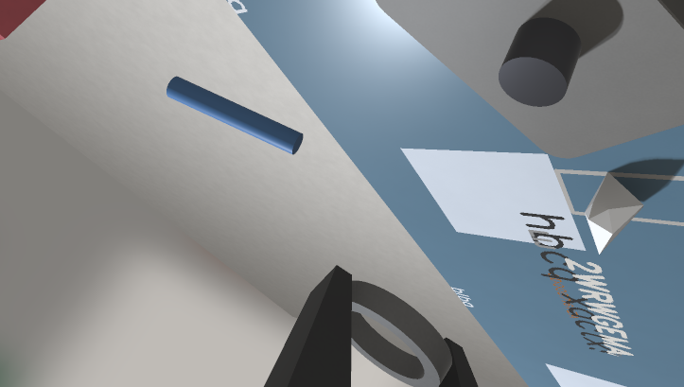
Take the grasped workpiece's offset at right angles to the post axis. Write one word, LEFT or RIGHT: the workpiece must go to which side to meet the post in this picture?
RIGHT
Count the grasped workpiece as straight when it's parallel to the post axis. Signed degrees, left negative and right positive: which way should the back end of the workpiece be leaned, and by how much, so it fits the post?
+11°
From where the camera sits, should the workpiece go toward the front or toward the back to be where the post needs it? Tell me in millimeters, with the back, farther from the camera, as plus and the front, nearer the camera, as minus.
+2.7 mm
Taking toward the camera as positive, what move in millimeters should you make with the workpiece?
-2.7 mm
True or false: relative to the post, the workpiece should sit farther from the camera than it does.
True
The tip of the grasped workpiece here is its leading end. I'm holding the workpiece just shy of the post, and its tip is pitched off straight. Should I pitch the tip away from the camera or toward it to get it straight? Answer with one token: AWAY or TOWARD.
TOWARD
